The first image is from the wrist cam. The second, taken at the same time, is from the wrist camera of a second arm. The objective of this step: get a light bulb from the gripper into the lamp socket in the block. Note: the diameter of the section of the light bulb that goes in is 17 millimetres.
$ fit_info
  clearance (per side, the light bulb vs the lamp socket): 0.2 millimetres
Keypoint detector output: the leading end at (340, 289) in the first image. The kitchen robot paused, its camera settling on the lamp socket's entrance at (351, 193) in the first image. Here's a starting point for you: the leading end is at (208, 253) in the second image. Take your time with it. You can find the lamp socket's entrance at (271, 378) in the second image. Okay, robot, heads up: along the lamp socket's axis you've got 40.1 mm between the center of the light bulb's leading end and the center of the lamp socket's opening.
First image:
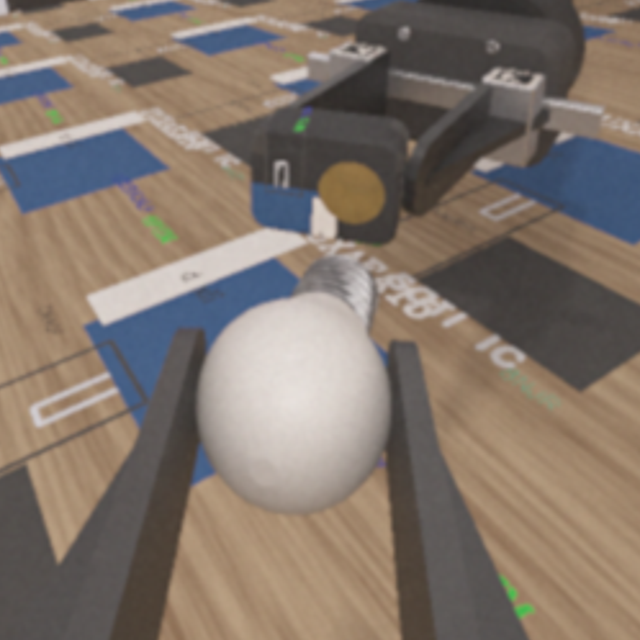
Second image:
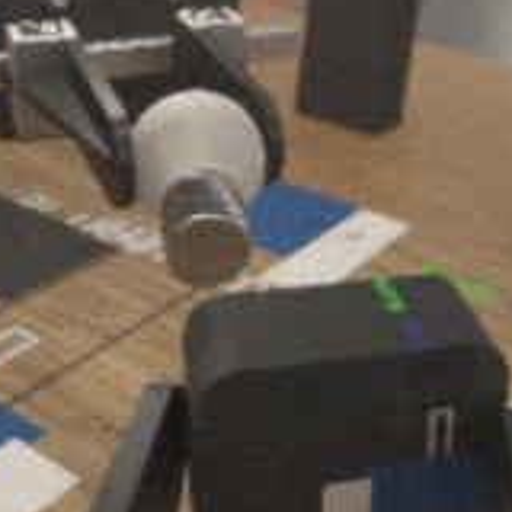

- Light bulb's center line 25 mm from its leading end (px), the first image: (310, 359)
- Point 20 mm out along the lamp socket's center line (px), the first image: (336, 230)
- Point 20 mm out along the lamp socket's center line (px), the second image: (251, 301)
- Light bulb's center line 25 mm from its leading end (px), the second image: (199, 186)
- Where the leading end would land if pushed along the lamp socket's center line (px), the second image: (236, 394)
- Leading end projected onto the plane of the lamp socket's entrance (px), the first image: (369, 202)

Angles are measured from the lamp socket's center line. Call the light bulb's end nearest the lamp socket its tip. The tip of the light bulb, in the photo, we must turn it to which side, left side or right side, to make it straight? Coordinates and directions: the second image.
right

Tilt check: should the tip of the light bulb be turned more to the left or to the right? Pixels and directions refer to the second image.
right

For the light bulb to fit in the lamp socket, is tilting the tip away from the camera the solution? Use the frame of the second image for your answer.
No

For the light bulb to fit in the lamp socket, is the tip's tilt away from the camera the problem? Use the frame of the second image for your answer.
Yes

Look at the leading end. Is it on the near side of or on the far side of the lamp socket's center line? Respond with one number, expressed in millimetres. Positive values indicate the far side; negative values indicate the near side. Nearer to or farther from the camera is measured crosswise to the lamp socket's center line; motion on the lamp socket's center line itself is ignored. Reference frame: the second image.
+0.9

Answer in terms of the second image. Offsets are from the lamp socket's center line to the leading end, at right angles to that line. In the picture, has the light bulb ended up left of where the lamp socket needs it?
Yes
